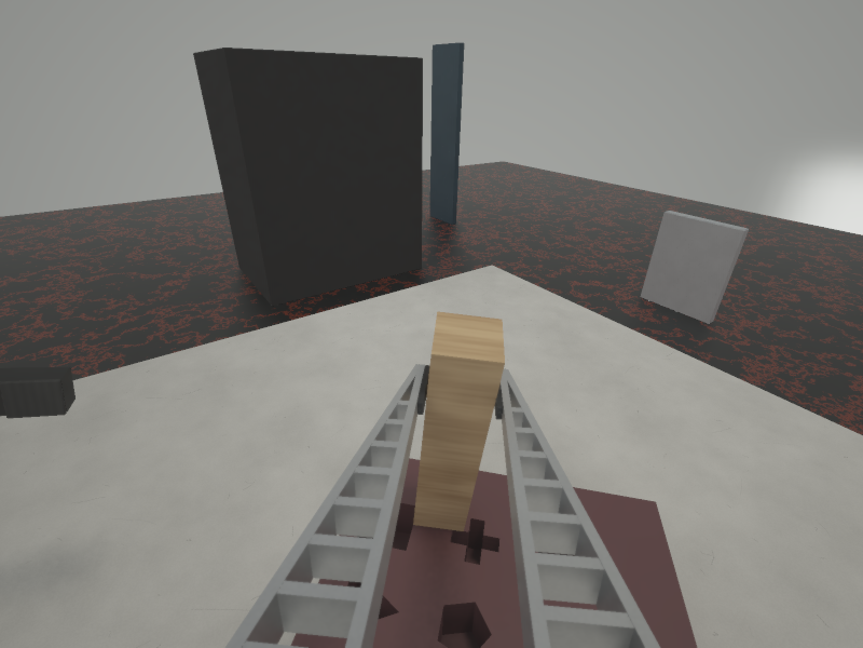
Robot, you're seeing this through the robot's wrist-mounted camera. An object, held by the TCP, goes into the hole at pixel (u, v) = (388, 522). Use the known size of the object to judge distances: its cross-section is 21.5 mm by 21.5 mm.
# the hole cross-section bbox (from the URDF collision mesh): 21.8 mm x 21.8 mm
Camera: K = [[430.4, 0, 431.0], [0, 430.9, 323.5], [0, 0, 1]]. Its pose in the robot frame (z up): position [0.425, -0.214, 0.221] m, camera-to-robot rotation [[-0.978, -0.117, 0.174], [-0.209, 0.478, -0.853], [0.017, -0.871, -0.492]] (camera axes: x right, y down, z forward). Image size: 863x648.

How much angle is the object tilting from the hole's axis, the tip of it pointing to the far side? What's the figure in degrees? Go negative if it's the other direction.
+8
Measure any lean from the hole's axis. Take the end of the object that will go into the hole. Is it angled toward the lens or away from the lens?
Away from the lens
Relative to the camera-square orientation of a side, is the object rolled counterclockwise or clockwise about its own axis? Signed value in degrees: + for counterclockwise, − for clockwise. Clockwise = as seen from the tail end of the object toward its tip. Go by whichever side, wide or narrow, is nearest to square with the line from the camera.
+5
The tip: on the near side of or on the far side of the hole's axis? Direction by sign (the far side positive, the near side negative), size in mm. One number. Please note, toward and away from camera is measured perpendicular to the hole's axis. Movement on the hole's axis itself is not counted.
+5.4
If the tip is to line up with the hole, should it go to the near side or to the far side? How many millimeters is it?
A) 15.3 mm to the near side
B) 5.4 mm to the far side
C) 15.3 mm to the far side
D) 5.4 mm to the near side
D
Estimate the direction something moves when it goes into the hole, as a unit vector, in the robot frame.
[0.00, 0.00, -1.00]
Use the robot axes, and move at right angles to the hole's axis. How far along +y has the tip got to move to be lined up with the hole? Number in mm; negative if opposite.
+10.9
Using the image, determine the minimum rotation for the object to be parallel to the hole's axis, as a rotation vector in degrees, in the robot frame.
[7, 5, 0]
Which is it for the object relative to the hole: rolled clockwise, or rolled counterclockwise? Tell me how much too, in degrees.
Counterclockwise, 7 degrees
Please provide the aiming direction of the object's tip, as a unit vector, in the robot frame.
[0.09, -0.12, -0.99]
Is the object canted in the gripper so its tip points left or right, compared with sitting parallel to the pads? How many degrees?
Left, 5 degrees
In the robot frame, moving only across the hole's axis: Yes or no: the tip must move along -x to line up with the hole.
No
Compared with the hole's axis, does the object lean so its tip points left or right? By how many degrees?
Left, 3 degrees
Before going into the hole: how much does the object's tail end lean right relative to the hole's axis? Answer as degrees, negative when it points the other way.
+3
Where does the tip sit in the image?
(440, 504)
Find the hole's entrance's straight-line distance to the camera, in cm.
20.8 cm
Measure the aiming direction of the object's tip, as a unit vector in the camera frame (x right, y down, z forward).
[-0.08, 0.79, 0.60]
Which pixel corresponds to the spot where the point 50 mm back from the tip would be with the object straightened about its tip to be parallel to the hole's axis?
(443, 418)
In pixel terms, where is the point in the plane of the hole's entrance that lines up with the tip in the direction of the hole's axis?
(440, 510)
